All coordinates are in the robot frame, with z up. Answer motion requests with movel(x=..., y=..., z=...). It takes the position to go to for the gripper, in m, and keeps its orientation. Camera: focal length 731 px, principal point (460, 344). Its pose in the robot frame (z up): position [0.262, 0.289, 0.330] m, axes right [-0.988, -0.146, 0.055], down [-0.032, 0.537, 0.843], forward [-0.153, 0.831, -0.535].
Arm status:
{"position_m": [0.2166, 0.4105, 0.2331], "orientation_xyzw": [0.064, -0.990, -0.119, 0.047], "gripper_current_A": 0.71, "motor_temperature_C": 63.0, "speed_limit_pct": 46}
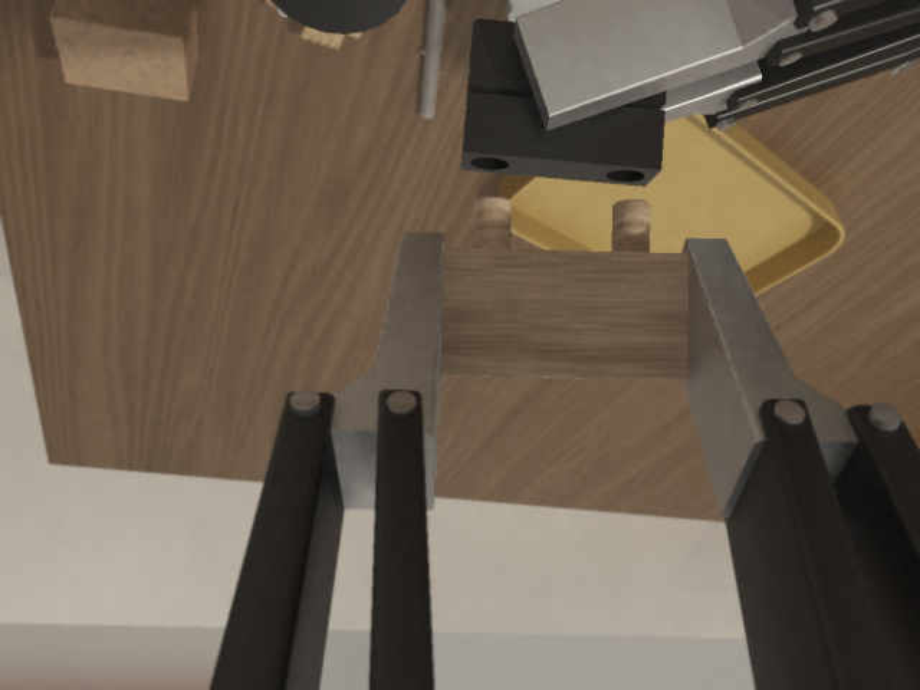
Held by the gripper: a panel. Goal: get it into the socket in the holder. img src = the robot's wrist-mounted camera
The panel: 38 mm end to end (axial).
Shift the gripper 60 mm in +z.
movel(x=0.2166, y=0.4105, z=0.2931)
